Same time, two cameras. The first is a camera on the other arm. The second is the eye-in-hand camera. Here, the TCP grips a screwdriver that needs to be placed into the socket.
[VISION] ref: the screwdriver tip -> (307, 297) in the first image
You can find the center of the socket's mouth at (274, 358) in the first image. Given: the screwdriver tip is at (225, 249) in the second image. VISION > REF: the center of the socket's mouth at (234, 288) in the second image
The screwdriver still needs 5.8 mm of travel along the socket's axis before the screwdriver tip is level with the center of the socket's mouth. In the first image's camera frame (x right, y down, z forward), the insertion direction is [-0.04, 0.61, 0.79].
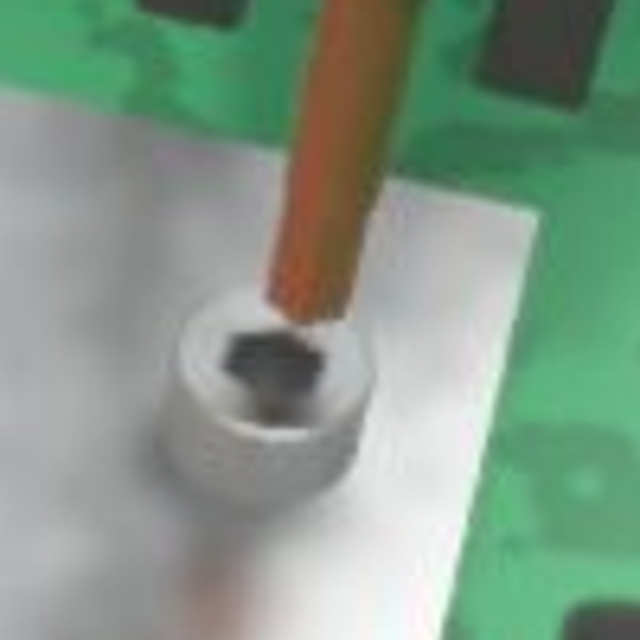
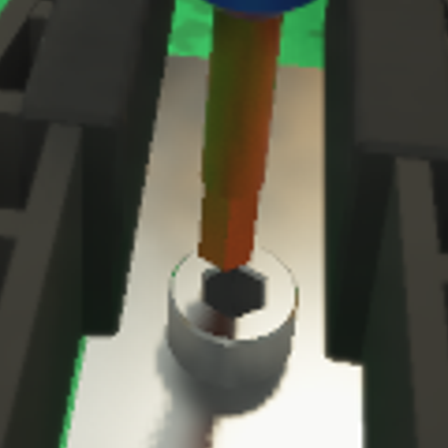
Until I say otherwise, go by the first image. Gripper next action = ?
Move the screwdriver 1.2 mm left. Then slide it straight in.
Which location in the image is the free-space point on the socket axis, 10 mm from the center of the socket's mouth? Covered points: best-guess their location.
(298, 250)
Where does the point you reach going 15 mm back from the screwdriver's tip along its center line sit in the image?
(345, 126)
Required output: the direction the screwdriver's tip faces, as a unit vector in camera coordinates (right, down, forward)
[-0.04, 0.61, 0.79]
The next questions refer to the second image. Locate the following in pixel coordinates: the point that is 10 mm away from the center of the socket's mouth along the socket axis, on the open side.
(240, 218)
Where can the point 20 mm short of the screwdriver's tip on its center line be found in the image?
(240, 95)
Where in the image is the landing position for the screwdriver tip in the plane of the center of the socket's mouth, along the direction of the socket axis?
(222, 290)
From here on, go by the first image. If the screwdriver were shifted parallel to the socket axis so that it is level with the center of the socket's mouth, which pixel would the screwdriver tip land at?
(293, 359)
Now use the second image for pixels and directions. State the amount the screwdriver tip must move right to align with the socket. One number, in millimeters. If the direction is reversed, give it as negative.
1.2
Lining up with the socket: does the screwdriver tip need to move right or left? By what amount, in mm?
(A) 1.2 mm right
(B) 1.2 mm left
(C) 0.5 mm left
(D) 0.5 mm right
A
